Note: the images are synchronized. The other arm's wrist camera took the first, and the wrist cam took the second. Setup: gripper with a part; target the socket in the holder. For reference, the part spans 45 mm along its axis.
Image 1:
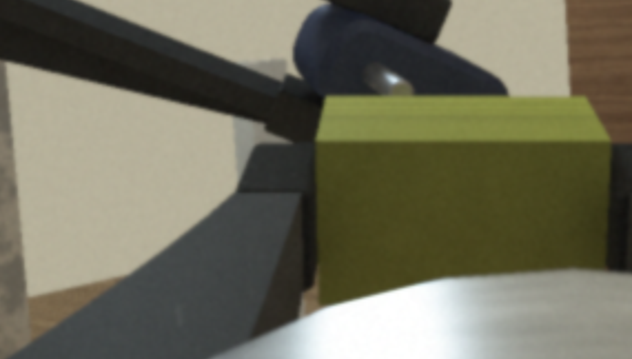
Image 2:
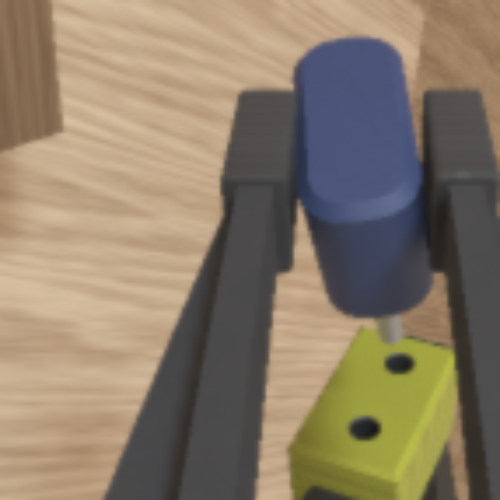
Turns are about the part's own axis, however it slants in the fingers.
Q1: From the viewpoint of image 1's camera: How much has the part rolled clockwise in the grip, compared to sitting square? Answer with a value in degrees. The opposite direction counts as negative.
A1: 4
